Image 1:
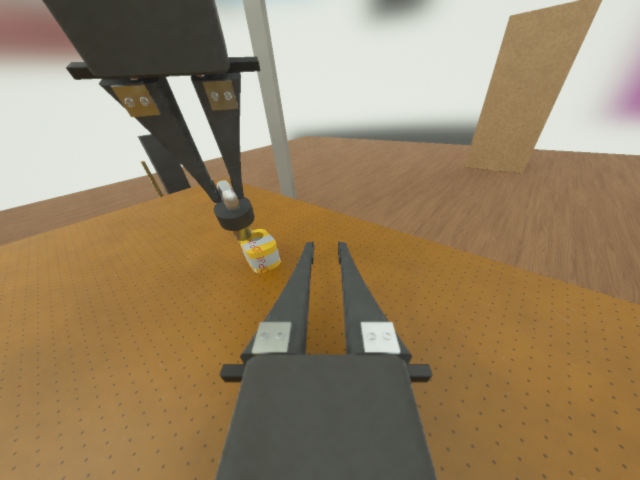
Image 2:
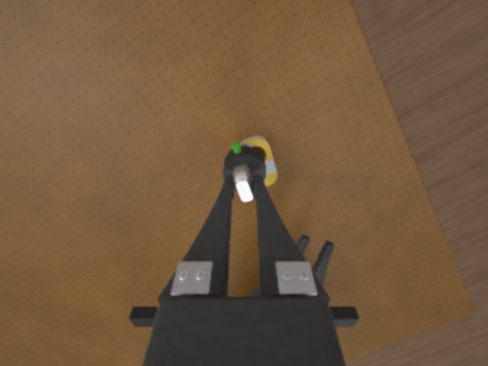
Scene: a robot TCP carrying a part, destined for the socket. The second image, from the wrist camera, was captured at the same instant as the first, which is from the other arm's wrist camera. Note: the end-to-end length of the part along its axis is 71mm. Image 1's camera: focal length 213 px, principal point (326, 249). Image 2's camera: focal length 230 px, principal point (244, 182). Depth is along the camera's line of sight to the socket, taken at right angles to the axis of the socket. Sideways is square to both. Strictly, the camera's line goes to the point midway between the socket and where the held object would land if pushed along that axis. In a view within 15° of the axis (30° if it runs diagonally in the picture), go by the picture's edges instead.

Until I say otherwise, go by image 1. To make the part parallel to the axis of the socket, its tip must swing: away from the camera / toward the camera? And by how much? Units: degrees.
Toward, 15 degrees
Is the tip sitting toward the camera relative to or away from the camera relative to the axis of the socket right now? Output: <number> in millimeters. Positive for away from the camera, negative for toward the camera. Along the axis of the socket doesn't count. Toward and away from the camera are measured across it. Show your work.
Image 1: tip at (243, 234), socket at (254, 236)
Image 2: tip at (244, 151), socket at (256, 156)
Let g be the gap along the axis, d the offset away from image 1's camera, and s the offset to the right in image 1
s ≈ -11.7 mm
In image 1 it looks 5.6 mm out along the axis: 0.87 g + 0.49 d + 0.01 s = 5.6
In image 2 it looks -6.7 mm out along the axis: 0.21 g - 0.98 d + 0.05 s = -6.7
Solving: g = 2.7 mm, d = 6.8 mm
Answer: 6.8
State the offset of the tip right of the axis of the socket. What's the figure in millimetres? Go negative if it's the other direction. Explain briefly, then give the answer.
Tip at (243, 234), socket at (254, 236)
Gap along the axis ≈ 2.8 mm
Pushed straight in, it lands at (244, 236)
Its miss has a component of 9.9 px left
Scale that way ≈ 0.85 px/mm
Offset = 9.9 / 0.85 = 11.6 mm
Answer: -11.6
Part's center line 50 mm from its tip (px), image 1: (230, 202)
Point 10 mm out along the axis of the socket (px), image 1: (252, 229)
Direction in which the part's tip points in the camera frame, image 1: [-0.02, 0.64, 0.77]
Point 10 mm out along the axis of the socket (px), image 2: (256, 158)
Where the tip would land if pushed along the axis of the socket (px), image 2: (244, 151)
